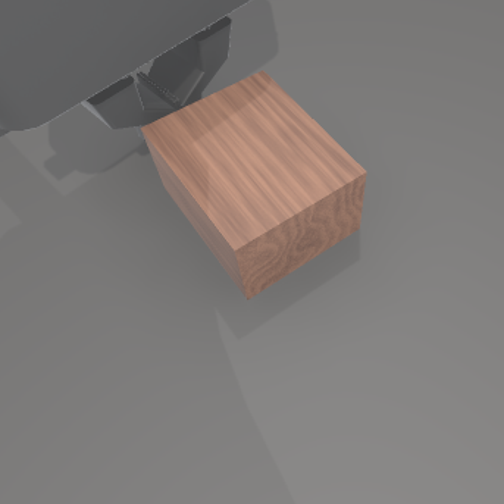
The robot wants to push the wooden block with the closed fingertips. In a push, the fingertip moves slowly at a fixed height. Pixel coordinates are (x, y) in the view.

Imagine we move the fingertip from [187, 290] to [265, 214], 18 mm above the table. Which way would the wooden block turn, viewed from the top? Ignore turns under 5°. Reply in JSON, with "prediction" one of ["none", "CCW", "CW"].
{"prediction": "CCW"}
